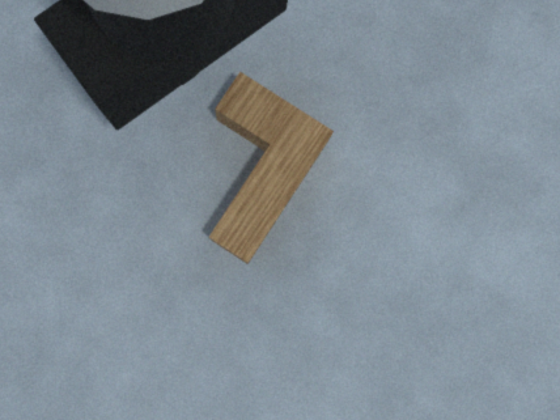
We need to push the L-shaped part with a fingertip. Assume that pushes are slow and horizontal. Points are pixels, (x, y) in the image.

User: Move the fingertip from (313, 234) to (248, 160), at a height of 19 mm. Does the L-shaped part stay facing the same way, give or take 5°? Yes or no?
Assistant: No
